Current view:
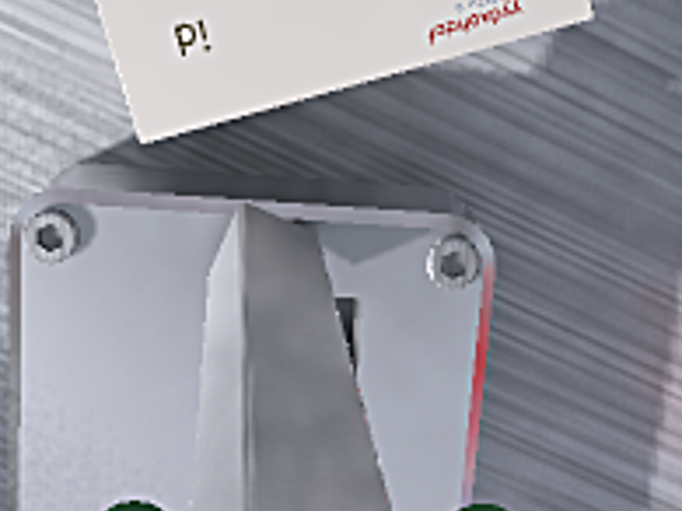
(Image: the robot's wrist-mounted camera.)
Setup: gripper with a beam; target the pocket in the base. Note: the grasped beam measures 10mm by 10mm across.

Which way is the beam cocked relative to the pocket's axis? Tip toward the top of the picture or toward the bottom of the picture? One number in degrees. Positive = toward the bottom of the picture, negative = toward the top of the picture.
-0.9
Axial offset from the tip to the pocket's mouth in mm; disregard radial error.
Can't tell exactly when looking along the axis: roughly 0 to 15 mm. A look from the side would help.
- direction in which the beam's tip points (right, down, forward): [-0.08, -0.33, 0.94]
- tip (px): x=263, y=256
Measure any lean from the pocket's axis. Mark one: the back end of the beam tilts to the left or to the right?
right
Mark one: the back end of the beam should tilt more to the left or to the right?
left
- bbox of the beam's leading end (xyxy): [207, 199, 320, 311]
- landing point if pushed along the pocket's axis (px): x=265, y=245
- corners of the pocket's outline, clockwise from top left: x=266, y=292, x=362, y=298, x=355, y=391, x=261, y=385
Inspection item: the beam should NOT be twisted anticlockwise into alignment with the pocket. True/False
False
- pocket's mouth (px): x=311, y=342
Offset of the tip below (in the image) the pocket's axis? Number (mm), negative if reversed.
-12.0
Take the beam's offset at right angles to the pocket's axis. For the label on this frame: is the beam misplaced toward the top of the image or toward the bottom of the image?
Top
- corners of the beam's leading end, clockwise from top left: x=240, y=199, x=320, y=234, x=285, y=311, x=207, y=278
